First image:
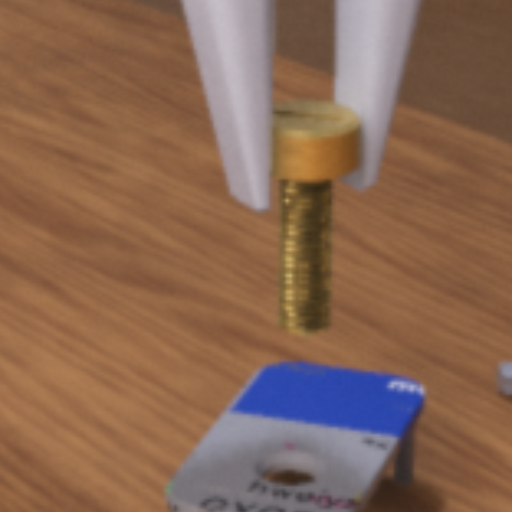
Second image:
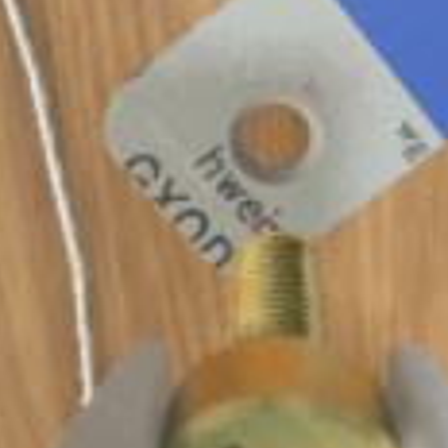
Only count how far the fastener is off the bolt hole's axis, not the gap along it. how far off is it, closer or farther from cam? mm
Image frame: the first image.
closer, 5.2 mm

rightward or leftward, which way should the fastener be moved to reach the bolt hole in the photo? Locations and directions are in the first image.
leftward
